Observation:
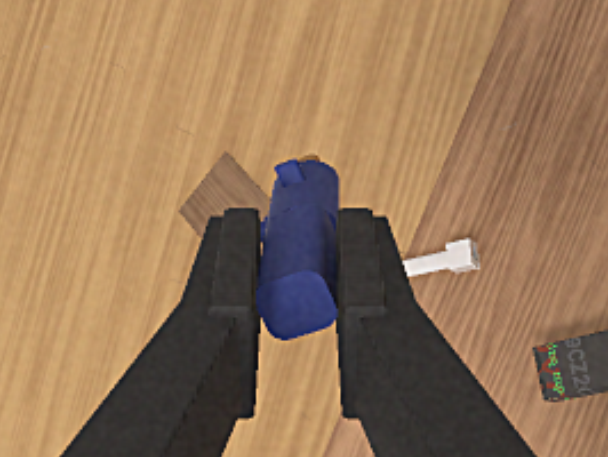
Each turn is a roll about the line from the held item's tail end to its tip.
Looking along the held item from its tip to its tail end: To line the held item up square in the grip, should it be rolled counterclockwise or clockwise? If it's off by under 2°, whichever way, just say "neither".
counterclockwise
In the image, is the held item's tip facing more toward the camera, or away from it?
away
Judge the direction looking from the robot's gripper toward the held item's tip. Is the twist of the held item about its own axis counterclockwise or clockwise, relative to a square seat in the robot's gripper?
counterclockwise
